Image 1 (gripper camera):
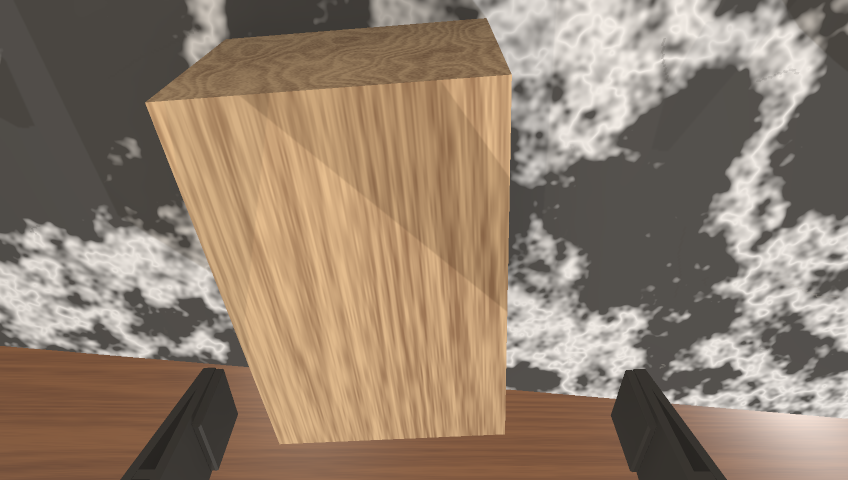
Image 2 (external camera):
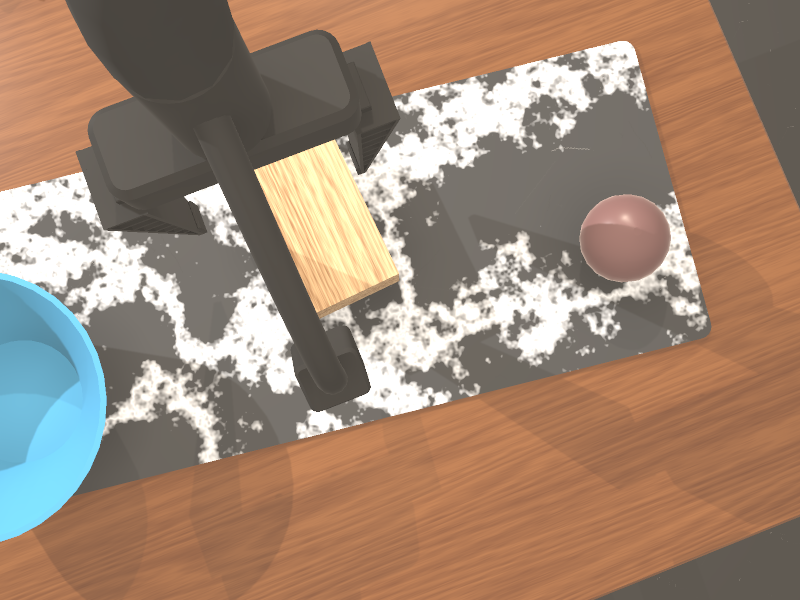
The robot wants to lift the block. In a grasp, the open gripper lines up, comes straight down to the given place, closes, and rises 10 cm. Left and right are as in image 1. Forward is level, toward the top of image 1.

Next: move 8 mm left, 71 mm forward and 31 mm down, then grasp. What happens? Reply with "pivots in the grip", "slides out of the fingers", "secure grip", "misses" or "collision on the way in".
secure grip

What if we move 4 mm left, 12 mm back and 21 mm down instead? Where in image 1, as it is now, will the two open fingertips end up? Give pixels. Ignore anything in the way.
(247, 361) and (571, 362)

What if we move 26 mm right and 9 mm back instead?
(340, 414) and (711, 415)

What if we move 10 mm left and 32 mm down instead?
(229, 305) and (549, 306)

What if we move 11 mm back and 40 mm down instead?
(277, 312) and (572, 313)

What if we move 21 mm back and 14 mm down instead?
(262, 399) and (586, 400)

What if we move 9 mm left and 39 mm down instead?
(242, 288) and (549, 289)
